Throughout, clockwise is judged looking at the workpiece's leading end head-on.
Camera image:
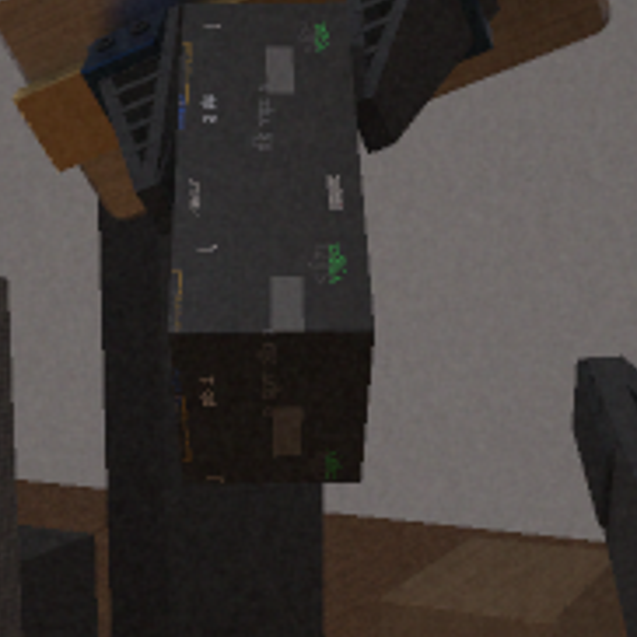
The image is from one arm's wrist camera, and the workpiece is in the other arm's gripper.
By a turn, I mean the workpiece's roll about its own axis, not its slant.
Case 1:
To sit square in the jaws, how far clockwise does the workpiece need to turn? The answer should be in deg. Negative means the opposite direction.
-26
